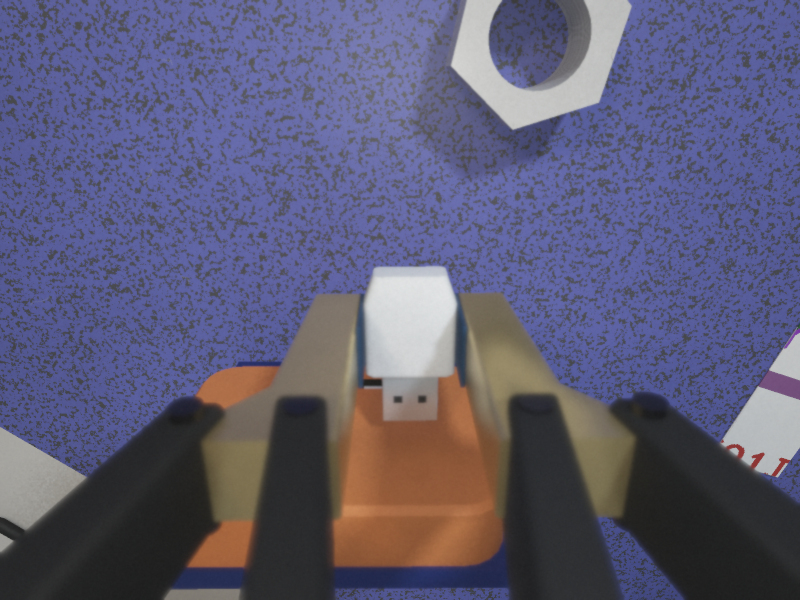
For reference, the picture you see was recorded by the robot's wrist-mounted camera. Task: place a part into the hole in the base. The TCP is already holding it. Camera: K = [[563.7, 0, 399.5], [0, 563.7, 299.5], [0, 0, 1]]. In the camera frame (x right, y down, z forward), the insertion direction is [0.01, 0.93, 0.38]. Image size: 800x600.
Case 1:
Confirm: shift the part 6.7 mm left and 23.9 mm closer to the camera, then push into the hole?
No. That move goes the wrong way. Shift the part 6.7 mm left and 23.9 mm farther from the camera. Then guide it straight in.
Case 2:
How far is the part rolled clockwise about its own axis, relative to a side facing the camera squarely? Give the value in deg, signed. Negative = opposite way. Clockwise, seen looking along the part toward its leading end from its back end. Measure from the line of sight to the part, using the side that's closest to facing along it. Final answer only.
-1
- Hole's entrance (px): (381, 383)
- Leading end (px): (409, 415)
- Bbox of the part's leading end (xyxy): [383, 409, 437, 421]
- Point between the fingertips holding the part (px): (409, 321)
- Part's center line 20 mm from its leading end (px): (409, 335)
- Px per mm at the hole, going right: 3.7
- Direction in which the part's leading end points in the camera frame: [0.01, 0.93, 0.38]
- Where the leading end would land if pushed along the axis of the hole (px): (409, 437)
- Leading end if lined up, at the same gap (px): (381, 364)
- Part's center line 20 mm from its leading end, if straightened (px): (409, 335)
